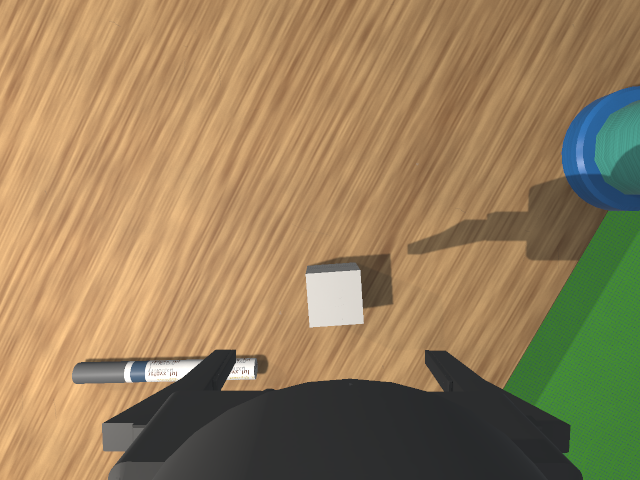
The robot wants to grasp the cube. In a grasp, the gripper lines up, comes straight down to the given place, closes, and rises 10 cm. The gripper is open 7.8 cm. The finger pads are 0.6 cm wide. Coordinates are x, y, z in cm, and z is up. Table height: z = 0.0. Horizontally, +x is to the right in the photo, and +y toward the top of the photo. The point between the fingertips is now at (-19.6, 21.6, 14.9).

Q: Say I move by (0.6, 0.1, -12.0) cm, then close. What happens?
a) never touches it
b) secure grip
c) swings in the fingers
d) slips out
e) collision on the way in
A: b
